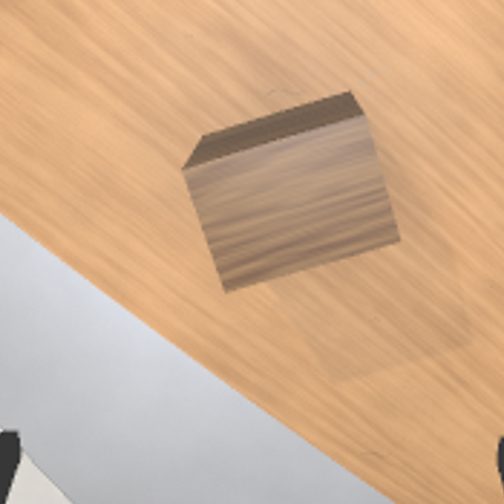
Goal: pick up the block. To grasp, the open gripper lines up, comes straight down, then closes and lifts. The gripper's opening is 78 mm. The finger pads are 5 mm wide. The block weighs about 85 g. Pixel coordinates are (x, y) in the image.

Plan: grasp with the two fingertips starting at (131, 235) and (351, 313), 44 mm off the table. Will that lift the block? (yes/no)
no
